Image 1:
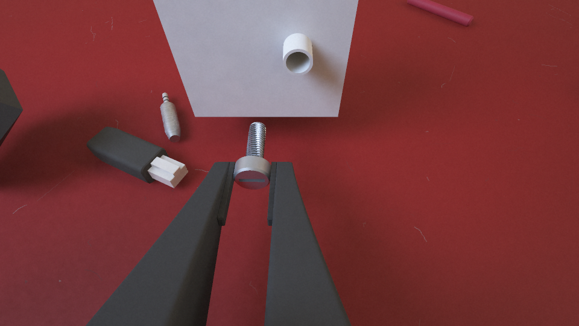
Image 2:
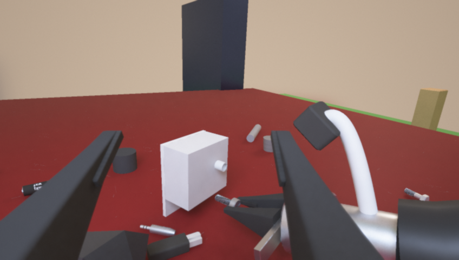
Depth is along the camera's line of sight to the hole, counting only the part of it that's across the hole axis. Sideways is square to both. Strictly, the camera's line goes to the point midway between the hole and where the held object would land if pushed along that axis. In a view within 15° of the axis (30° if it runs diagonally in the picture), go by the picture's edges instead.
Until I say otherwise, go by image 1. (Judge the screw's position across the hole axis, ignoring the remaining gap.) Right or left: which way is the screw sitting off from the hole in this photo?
left
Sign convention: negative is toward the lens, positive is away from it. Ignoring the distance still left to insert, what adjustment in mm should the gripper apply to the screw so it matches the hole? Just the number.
-33.7
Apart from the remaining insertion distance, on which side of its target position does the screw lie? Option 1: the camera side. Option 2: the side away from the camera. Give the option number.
2
